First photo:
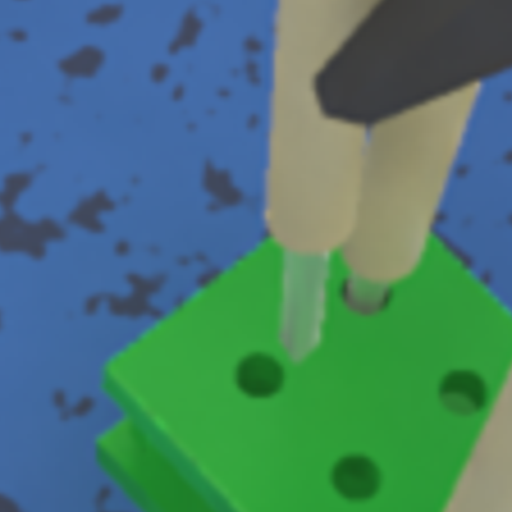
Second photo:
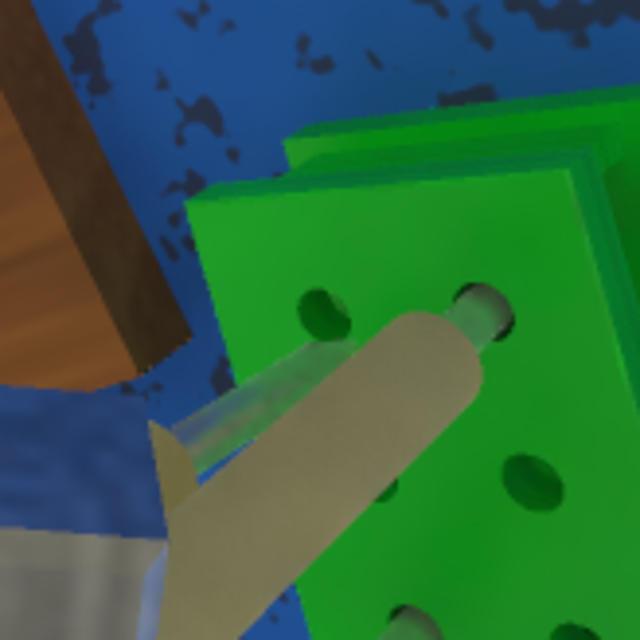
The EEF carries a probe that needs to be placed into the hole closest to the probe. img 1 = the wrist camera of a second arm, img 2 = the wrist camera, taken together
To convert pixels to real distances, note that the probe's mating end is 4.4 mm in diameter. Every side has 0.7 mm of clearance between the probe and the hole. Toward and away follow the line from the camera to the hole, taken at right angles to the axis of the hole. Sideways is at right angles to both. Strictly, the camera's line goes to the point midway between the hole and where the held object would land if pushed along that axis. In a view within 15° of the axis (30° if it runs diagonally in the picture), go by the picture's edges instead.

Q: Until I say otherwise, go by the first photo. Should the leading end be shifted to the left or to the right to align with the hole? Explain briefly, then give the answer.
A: Leading end at x=297, y=361, hole at x=259, y=375
Gap along the axis ≈ 1.8 mm
Pushed straight in, it lands at x=295, y=368
Its miss has a component of 32.7 px to the right
Scale that way ≈ 8.74 px/mm
Offset = 32.7 / 8.74 = 3.7 mm
So: Left

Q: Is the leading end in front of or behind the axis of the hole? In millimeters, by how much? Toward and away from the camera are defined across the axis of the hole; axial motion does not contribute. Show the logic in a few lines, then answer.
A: The first photo: leading end at x=297, y=361, hole at x=259, y=375
The second photo: leading end at x=354, y=342, hole at x=324, y=316
Let g be the gap along the axis, d the offset away from the first photo's camera, and s the offset to the right in the first photo
s ≈ 3.7 mm
In the first photo it looks 2.4 mm out along the axis: 0.44 g + 0.9 d - 0.01 s = 2.4
In the second photo it looks -0.6 mm out along the axis: 0.6 g - 0.79 d - 0.07 s = -0.6
Solving: g = 1.8 mm, d = 1.8 mm
So: 1.8 mm behind

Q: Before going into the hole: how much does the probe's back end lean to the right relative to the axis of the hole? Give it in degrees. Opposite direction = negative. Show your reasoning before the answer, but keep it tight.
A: Leading end at x=297, y=361
50 mm back along its center line: x=319, y=119
If it were straight, that would be at x=359, y=127
The difference has a component of 41.1 px to the left
At about 10.7 px/mm, that's 41.1 / 10.7 = 3.8 mm
Its back end leans asin(3.8 / 50) = 4° that way, so its leading end points to the right
So: -4
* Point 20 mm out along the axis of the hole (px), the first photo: x=279, y=294
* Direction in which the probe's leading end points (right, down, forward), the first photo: [0.08, 0.31, 0.95]
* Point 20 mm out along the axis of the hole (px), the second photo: x=219, y=400
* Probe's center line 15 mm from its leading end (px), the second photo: x=269, y=397
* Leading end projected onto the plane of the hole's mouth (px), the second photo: x=363, y=334

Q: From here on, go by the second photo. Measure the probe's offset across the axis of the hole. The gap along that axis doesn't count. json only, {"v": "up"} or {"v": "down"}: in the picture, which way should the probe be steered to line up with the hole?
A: {"v": "up"}

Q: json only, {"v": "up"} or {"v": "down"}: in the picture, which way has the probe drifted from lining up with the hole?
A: {"v": "down"}
